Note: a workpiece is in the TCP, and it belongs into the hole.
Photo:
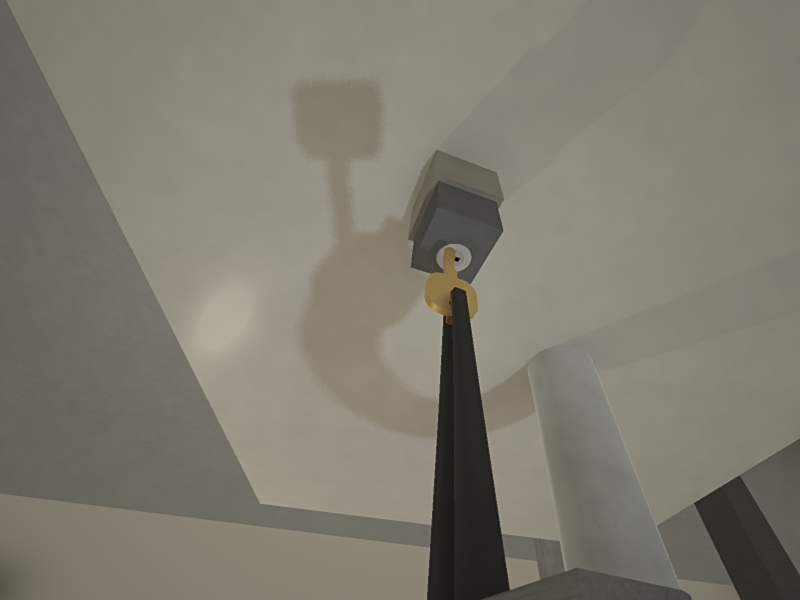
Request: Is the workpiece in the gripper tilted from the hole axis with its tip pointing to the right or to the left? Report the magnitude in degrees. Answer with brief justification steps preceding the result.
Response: Tip at [450, 249]
30 mm back along its center line: [450, 282]
If it were straight, that would be at [450, 283]
The difference has a component of 0.1 px to the right
At about 2.04 px/mm, that's 0.1 / 2.04 = 0.0 mm
Its back end leans asin(0.0 / 30) = 0° that way
Final answer: 0°
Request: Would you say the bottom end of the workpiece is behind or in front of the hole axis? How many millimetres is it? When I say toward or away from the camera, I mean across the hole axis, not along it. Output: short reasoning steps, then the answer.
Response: Tip at [450, 249], hole at [453, 258]
Gap along the axis ≈ 12.7 mm
Pushed straight in, it lands at [449, 236]
Its miss has a component of 21.6 px toward the viewer
Scale that way ≈ 1.4 px/mm
Offset = 21.6 / 1.4 = 15.4 mm
Final answer: in front, 15.4 mm
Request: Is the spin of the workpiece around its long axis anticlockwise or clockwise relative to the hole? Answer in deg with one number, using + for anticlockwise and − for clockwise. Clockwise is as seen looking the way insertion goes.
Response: 0
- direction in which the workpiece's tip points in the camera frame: [0.09, -0.65, 0.76]
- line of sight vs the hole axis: 35°
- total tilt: 0°
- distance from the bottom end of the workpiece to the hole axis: 15.5 mm
